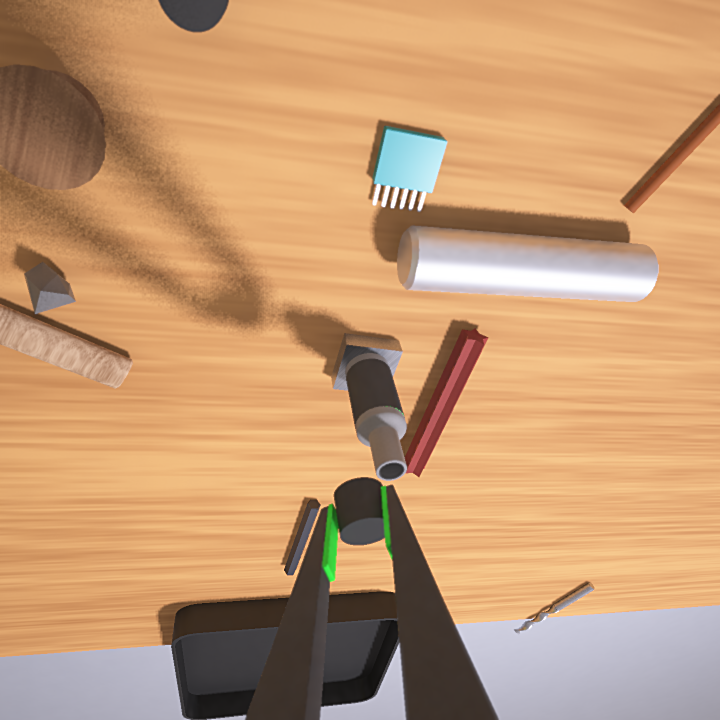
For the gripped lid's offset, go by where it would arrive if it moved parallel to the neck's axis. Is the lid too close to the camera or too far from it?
Too close
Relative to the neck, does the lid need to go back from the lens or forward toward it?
Back from the lens, 2 mm.
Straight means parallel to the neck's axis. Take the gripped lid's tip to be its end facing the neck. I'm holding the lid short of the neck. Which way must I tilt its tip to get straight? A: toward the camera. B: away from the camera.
B
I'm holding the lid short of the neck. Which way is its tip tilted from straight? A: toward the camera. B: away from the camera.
A
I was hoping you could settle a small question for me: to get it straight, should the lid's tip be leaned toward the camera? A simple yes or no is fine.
No
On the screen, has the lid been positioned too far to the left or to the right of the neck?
It has been positioned too far to the left.
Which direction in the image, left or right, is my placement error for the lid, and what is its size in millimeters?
Left, 13 mm
